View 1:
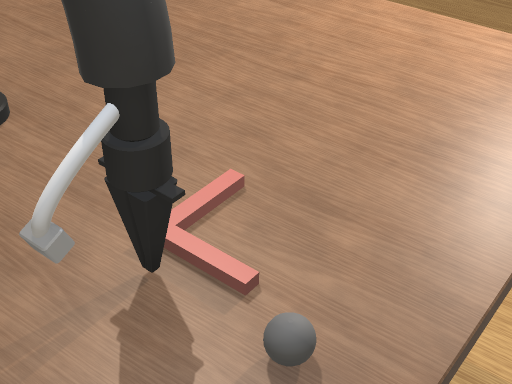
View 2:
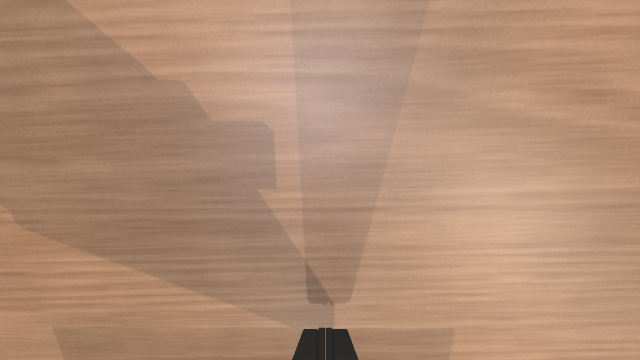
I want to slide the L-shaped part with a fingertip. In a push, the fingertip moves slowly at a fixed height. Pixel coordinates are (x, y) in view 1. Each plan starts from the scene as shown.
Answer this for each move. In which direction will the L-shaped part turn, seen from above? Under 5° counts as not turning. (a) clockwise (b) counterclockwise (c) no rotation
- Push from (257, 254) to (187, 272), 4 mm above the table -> a
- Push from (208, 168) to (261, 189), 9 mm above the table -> a
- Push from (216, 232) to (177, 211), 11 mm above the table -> c
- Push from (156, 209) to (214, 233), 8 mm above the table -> c
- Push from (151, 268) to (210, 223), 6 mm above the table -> c
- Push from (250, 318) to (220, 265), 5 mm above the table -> b
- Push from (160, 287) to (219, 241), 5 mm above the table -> b
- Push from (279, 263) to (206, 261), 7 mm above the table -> a
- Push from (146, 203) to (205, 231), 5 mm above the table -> c
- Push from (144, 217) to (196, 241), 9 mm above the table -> b
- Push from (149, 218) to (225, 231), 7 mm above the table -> c
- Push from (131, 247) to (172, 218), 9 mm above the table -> a
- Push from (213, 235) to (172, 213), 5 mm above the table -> c
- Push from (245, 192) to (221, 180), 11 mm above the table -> b
